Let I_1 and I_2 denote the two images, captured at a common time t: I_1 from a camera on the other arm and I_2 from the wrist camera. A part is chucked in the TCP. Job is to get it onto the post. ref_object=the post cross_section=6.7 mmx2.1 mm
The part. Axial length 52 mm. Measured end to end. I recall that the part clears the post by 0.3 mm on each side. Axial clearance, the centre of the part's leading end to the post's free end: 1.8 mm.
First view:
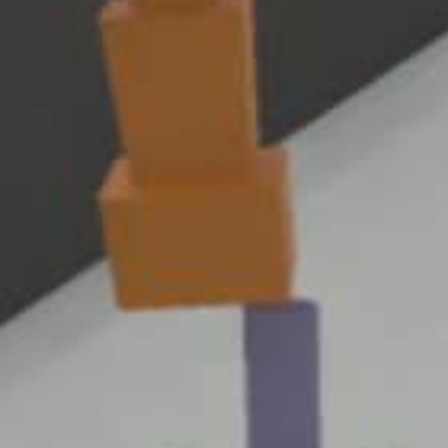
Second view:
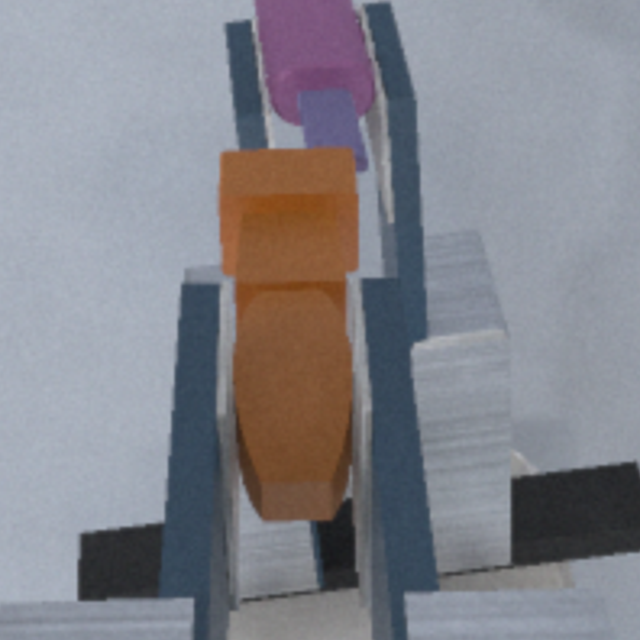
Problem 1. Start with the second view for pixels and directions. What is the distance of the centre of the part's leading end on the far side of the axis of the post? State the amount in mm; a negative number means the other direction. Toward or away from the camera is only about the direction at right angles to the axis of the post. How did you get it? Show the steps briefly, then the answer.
The second view: leading end at x=287, y=187, post at x=340, y=168
The first view: leading end at x=209, y=284, post at x=281, y=300
Let g be the gap along the axis, d the offset away from the second view's camera, and s the offset to the right in the second view
s ≈ -6.1 mm
In the second view it looks 0.7 mm out along the axis: 0.5 g + 0.87 d + 0.03 s = 0.7
In the first view it looks 1.4 mm out along the axis: 0.92 g - 0.38 d + 0.03 s = 1.4
Solving: g = 1.7 mm, d = 0.0 mm
So: 0.0
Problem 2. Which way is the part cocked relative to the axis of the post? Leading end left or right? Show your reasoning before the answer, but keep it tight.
Leading end at x=287, y=187
50 mm back along its center line: x=296, y=487
If it were straight, that would be at x=336, y=477
The difference has a component of 41.7 px left
At about 11.69 px/mm, that's 41.7 / 11.69 = 3.6 mm
Its tail end leans asin(3.6 / 50) = 4° that way, so its leading end points right
So: Right
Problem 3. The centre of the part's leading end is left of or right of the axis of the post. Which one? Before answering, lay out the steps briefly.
Leading end at x=287, y=187, post at x=340, y=168
Gap along the axis ≈ 1.8 mm
Pushed straight on, it lands at x=286, y=179
Its miss has a component of 54.5 px left
Scale that way ≈ 8.98 px/mm
Offset = 54.5 / 8.98 = 6.1 mm
So: Left
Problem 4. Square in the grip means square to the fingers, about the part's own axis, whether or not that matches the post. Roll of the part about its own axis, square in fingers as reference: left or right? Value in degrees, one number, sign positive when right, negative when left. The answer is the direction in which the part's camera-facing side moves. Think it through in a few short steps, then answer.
Across its leading end, its midline runs from x=222, y=189 to x=353, y=185
Square in the fingers, that would run from x=222, y=189 to x=353, y=185
So it's rolled about 0°
So: 0
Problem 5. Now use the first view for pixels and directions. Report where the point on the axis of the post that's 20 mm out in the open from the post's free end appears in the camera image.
x=276, y=65
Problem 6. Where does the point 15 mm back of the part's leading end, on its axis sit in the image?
x=188, y=110
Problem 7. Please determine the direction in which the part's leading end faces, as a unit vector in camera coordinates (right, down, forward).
[0.10, 0.85, 0.51]
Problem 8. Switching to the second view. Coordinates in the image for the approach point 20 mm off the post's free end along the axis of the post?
x=361, y=264
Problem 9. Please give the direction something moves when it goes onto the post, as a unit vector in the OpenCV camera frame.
[-0.07, -0.58, 0.81]
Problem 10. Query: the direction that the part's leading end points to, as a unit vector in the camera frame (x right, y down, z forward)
[0.00, -0.60, 0.80]
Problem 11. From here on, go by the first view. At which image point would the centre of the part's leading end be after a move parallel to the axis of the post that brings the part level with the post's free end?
x=210, y=304
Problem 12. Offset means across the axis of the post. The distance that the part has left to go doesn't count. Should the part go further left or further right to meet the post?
right
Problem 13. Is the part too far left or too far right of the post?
left
